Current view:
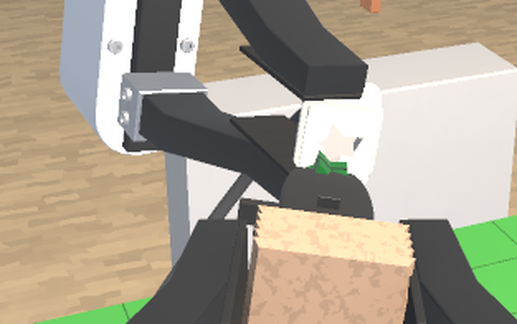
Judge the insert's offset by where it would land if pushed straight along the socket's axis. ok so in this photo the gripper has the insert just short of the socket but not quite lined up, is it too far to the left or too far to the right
too far to the left
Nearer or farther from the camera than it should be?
nearer
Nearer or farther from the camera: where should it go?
farther
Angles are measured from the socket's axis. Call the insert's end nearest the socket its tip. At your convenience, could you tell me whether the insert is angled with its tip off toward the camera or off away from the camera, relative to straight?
Away
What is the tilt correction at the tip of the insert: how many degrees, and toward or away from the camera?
2° toward the camera
